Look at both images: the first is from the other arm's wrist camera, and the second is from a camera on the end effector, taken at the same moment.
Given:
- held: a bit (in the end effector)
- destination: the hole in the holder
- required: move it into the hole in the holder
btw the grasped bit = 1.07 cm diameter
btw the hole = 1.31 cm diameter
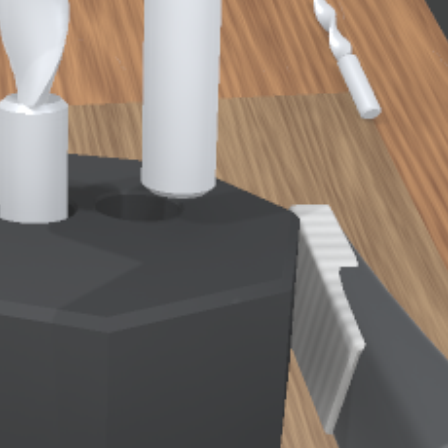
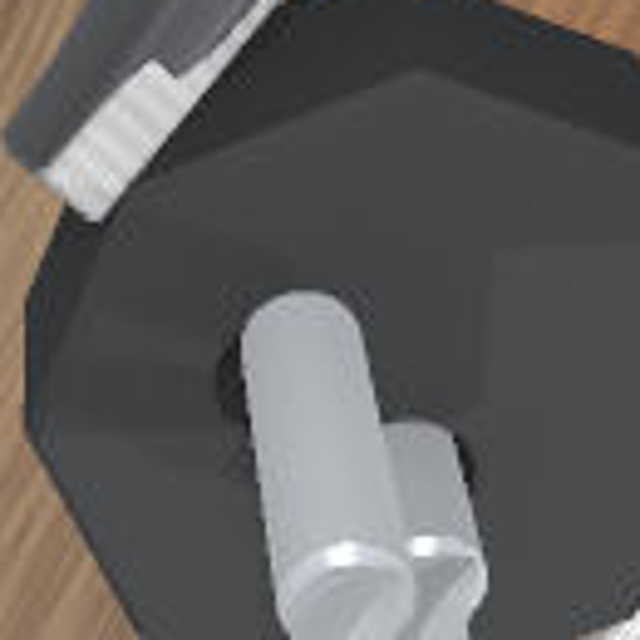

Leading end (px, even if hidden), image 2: (299, 337)
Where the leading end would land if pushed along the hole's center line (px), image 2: (295, 312)
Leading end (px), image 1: (177, 188)
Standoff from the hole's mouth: 4.5 mm
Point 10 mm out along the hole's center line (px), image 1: (139, 143)
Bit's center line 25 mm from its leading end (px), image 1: (181, 22)
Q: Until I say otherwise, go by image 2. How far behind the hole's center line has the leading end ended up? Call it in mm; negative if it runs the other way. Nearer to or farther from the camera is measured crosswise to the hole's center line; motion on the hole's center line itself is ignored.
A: -7.2
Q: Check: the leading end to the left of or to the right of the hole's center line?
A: Right
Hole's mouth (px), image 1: (137, 205)
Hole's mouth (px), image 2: (286, 382)
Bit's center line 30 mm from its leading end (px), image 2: (335, 537)
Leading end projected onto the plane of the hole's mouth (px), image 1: (176, 217)
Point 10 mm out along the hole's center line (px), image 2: (296, 441)
